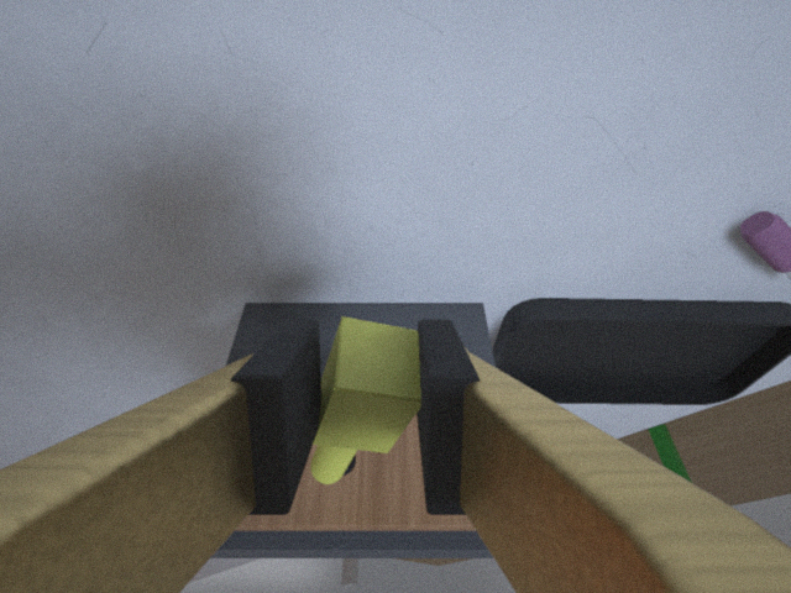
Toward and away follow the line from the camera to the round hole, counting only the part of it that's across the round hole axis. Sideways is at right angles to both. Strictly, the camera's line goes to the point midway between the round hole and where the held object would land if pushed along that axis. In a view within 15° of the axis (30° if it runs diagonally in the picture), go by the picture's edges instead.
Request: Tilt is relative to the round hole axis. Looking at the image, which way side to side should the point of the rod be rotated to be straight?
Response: Right
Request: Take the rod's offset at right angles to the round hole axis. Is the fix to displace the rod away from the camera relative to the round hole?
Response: Yes
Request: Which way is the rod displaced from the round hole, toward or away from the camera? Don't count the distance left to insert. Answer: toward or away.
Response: toward
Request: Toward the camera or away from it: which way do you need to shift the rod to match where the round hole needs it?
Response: Away
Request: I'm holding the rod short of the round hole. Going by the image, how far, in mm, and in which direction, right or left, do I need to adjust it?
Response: 5 mm, right
